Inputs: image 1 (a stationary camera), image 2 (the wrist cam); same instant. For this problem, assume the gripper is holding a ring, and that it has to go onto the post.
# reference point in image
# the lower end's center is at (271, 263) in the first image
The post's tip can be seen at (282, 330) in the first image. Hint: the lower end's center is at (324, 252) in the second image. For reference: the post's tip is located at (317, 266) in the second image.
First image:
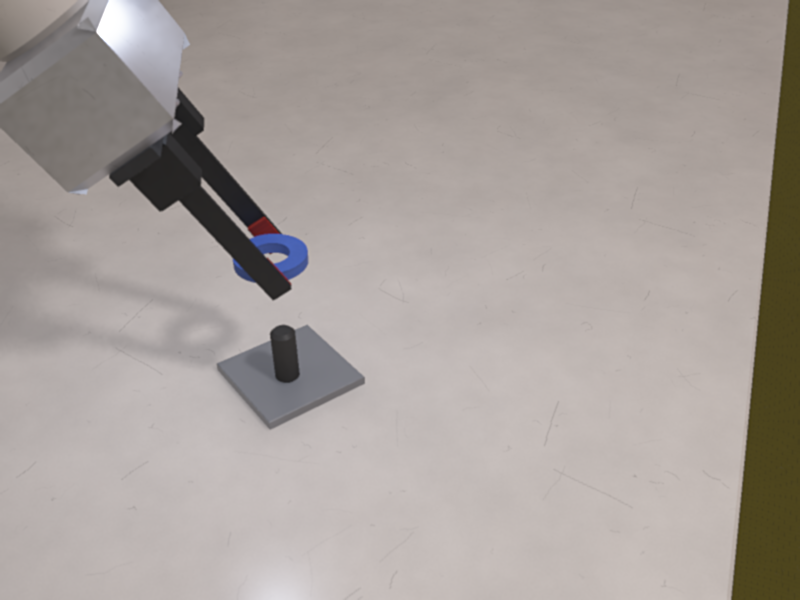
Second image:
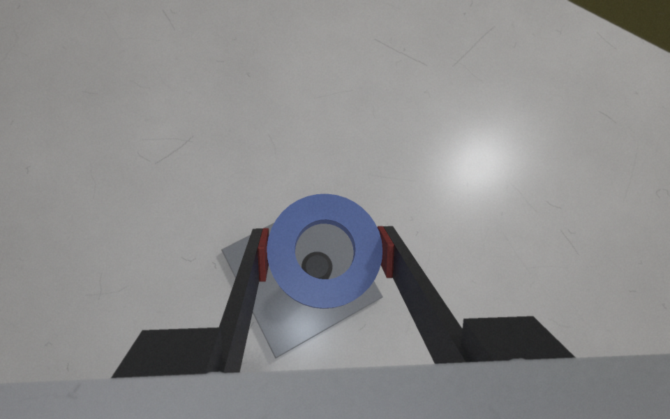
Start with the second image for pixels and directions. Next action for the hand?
It's lined up and straight, so push it straight on.
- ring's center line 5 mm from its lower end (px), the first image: (270, 255)
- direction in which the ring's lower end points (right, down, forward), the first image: [0.01, 0.81, 0.58]
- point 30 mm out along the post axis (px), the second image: (319, 255)
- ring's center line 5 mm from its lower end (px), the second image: (325, 249)
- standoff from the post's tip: 0.0442 m
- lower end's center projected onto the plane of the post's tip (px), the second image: (319, 269)
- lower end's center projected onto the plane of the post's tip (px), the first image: (279, 331)
